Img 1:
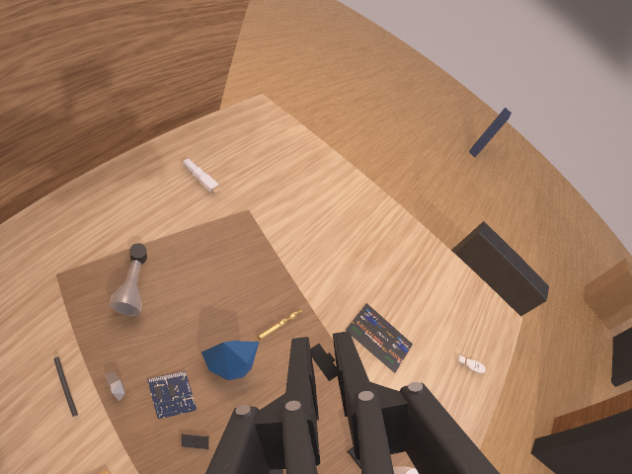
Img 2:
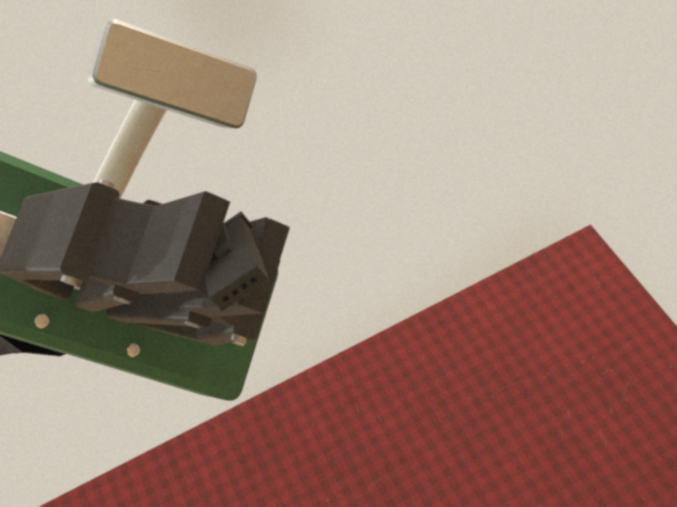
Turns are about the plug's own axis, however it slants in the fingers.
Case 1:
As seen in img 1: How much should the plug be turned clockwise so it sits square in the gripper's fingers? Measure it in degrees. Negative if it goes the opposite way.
+27
